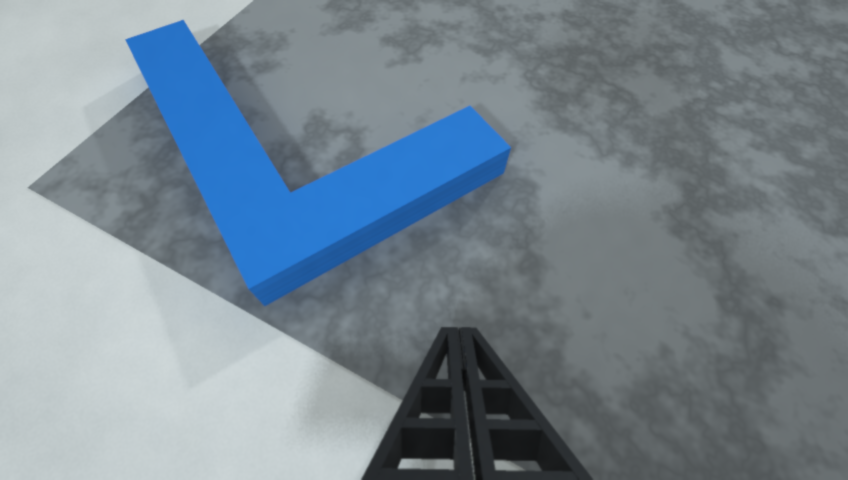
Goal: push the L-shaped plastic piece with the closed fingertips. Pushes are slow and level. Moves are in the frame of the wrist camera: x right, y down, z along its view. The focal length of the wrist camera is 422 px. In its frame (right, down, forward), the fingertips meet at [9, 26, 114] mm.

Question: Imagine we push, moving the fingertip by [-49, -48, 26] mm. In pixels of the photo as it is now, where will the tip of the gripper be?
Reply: [304, 175]

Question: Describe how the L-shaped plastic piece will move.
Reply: It slides along with almost no turn.

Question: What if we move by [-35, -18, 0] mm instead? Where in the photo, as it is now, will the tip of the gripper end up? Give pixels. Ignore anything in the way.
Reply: [327, 271]

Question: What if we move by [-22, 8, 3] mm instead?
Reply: [377, 364]

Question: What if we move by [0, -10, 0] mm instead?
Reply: [457, 300]

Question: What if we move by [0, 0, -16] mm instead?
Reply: [463, 354]

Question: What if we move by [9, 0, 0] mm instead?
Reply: [491, 337]

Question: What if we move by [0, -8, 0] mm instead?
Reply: [458, 308]
